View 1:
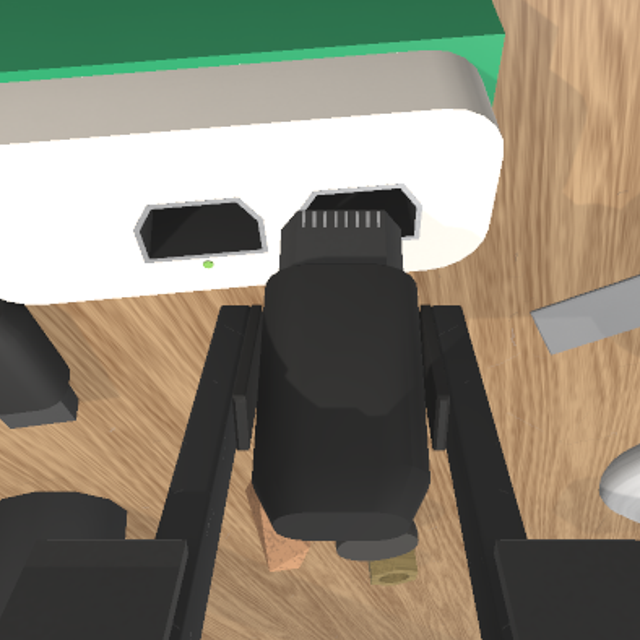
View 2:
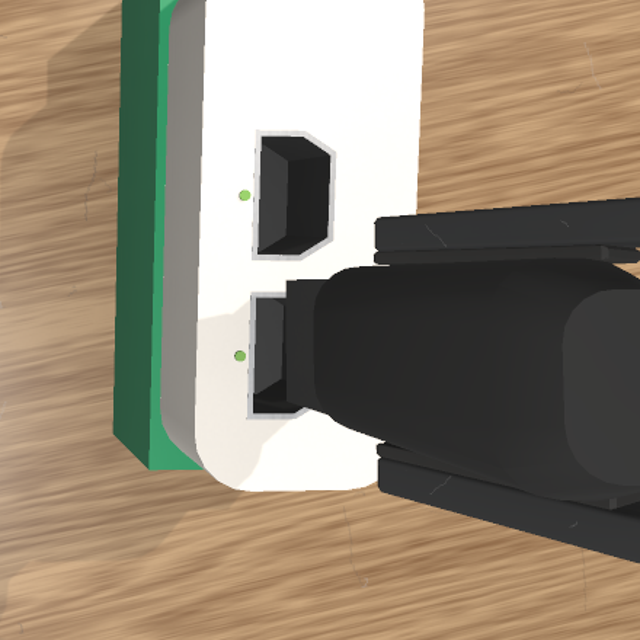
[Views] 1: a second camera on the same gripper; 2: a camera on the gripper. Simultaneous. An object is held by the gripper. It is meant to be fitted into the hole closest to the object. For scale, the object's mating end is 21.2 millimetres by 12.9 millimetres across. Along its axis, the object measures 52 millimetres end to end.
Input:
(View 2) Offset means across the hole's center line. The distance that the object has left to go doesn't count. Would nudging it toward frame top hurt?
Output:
Yes
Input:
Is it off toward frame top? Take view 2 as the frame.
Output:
Yes
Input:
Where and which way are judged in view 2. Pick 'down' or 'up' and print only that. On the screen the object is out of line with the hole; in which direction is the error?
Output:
up
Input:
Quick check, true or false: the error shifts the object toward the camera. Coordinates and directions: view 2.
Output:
False
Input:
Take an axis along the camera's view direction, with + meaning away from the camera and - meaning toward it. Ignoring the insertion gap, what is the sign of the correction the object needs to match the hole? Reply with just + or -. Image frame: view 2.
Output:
-
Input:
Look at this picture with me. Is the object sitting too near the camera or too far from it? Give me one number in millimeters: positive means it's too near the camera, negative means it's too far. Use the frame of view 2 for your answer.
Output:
-1.2 mm
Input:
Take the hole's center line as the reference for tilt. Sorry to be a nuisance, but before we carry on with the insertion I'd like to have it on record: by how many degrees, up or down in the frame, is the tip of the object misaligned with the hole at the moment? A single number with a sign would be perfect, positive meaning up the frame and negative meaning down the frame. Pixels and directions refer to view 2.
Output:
-4°
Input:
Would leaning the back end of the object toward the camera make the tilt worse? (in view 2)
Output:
Yes
